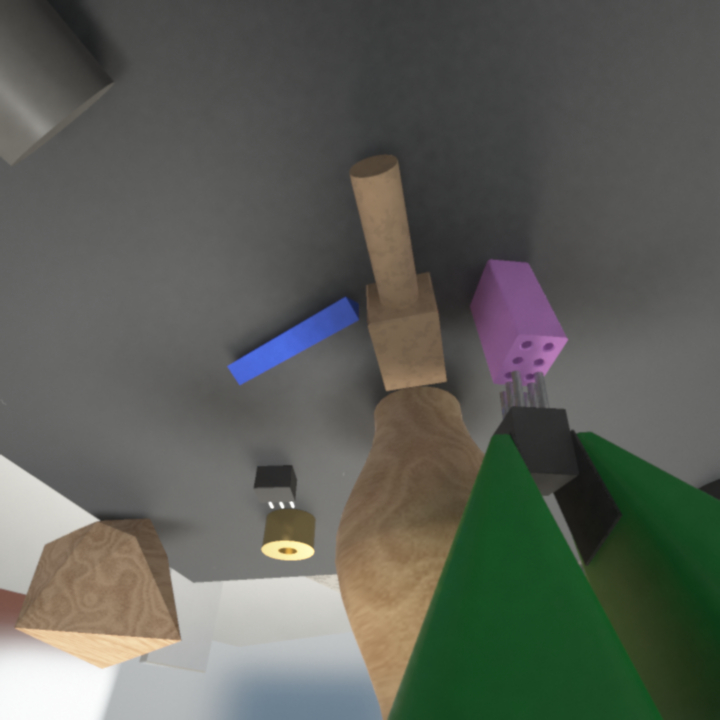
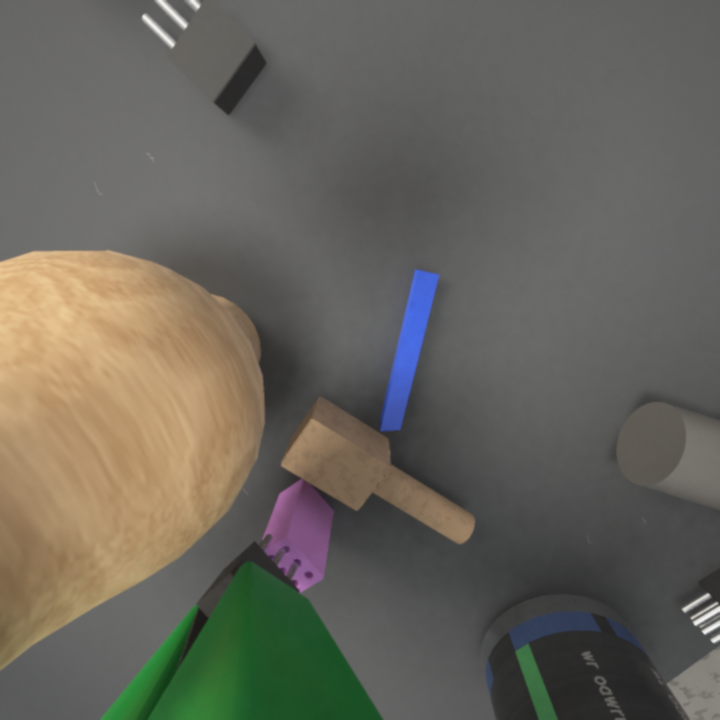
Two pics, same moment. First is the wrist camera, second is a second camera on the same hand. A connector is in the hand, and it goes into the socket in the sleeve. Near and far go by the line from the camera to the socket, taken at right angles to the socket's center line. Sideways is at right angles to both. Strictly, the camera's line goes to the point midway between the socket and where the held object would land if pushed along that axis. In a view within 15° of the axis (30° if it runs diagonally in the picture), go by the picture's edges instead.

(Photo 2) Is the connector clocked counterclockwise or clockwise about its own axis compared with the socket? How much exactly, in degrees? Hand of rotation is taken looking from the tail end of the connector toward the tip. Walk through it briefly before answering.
Across its tip, its midline runs from [260, 541] to [289, 573]
Matched to the socket, that would run from [262, 539] to [287, 574]
So it's rolled about 8° counterclockwise
Answer: 8° counterclockwise
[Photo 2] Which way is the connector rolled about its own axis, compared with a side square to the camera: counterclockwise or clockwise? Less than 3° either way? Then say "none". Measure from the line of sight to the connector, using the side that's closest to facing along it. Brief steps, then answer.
Across its tip, its midline runs from [260, 541] to [289, 573]
Square to the camera, that would run from [257, 545] to [293, 569]
So it's rolled about 15° clockwise
Answer: Clockwise
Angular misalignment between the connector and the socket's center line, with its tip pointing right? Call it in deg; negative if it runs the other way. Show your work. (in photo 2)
Tip at [275, 557]
10 mm back along its center line: [262, 578]
If it were straight, that would be at [266, 586]
The difference has a component of 5.9 px left
At about 4.08 px/mm, that's 5.9 / 4.08 = 1.4 mm
Its tail end leans asin(1.4 / 10) = 8° that way, so its tip points right
Answer: 8
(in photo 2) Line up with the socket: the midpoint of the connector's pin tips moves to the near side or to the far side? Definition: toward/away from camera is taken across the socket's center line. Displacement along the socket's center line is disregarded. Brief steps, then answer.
Photo 2: tip at [275, 557], socket at [289, 567]
Photo 1: tip at [520, 383], socket at [528, 362]
Let g be the gap along the axis, d the offset away from photo 2's camera, and s the offset to the right in photo 2
s ≈ -4.6 mm
In photo 2 it looks -1.5 mm out along the axis: 0.69 g + 0.73 d + 0.02 s = -1.5
In photo 1 it looks -3.5 mm across the axis (right is positive): 1.0 d - 0.01 s = -3.5
Solving: g = 1.7 mm, d = -3.5 mm
Answer: Far side
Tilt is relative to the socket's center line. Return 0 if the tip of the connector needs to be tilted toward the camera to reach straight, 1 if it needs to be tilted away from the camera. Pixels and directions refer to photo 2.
0
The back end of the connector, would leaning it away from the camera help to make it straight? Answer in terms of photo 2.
Yes
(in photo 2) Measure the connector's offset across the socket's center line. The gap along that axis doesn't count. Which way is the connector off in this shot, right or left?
It's off to the left.
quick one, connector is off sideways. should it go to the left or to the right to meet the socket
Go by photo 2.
to the right
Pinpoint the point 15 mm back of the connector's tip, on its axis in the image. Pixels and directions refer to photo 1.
[529, 442]
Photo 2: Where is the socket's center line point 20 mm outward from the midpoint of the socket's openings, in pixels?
[273, 632]
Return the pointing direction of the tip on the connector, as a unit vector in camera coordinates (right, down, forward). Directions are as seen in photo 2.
[0.14, -0.08, 0.99]
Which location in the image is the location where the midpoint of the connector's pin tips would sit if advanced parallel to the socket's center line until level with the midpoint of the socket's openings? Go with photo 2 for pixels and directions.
[276, 552]
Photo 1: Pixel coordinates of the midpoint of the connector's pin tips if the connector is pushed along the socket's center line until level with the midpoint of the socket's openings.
[518, 378]
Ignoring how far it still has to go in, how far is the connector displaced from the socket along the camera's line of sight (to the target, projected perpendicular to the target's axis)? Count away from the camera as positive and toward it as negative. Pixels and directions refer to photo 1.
+4.7 mm
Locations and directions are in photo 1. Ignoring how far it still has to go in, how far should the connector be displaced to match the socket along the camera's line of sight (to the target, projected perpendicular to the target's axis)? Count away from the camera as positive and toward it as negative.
-4.7 mm
